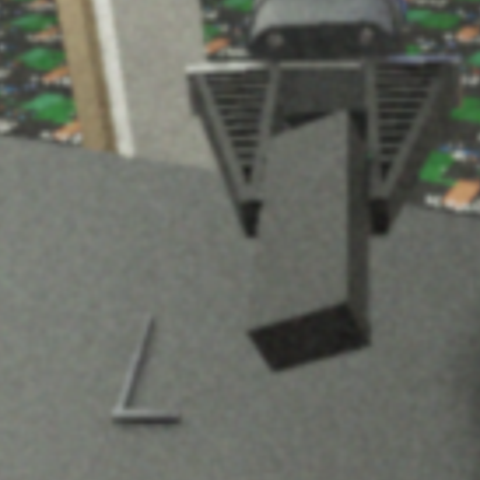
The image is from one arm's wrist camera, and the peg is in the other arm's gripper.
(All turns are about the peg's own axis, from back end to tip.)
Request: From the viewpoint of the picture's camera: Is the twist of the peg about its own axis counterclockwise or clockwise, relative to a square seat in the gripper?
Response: counterclockwise
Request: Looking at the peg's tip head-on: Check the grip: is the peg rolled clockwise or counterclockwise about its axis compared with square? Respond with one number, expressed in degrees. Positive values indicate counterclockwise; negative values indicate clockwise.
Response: 21
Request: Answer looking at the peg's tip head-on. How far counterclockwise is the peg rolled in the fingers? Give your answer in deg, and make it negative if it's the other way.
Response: 21
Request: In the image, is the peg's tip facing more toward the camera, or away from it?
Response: toward
